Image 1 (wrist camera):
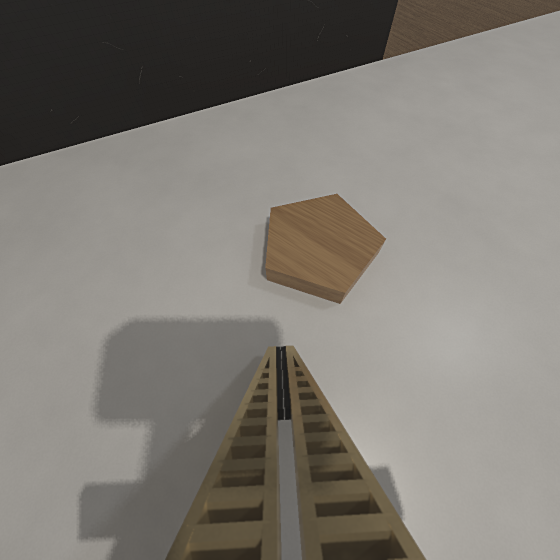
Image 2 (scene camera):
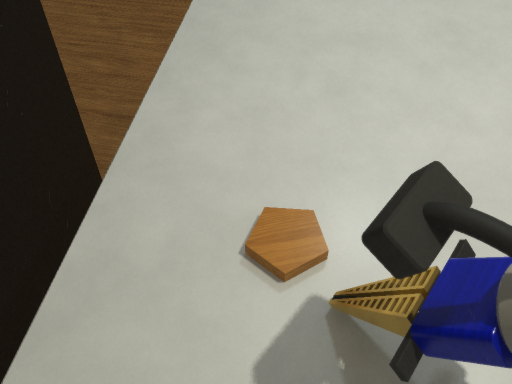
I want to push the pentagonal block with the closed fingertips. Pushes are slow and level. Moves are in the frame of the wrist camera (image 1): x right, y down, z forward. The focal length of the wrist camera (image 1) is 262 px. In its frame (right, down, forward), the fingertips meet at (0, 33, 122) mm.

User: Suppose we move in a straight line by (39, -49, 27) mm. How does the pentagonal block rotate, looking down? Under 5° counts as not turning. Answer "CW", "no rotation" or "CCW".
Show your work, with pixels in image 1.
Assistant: The push goes from (281, 351) to (350, 252).
In image 1, it goes mostly up.
The center of mass is at (319, 244).
The push's line passes right of the center of mass.
Pushing up, right of the center of mass, turns it counterclockwise.
Answer: CCW

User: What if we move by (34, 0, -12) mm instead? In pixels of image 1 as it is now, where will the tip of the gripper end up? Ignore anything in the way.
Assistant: (363, 359)
